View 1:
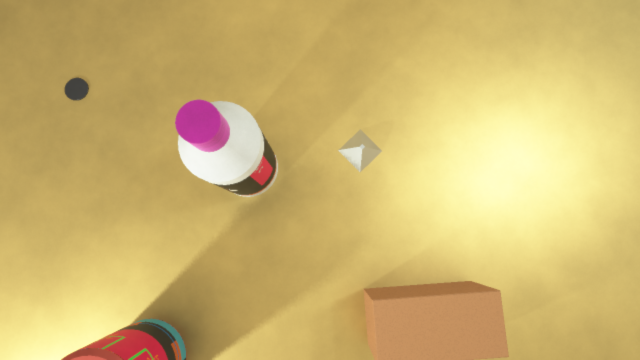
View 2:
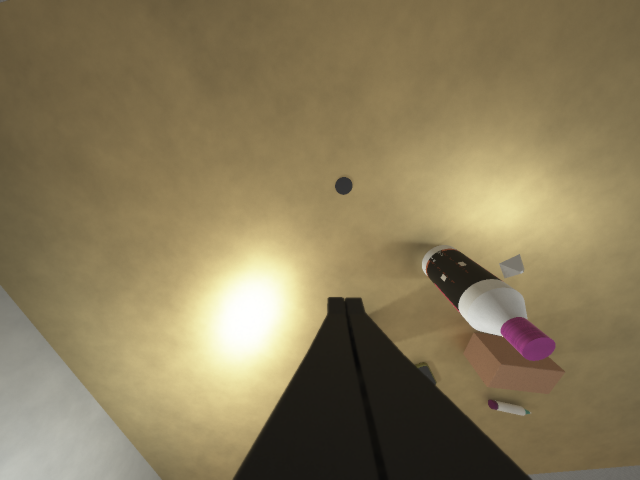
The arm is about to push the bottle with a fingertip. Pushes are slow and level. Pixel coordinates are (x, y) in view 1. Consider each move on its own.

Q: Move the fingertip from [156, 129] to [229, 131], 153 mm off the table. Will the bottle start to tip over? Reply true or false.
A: true

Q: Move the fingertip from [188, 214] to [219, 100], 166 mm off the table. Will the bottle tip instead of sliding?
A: Yes.
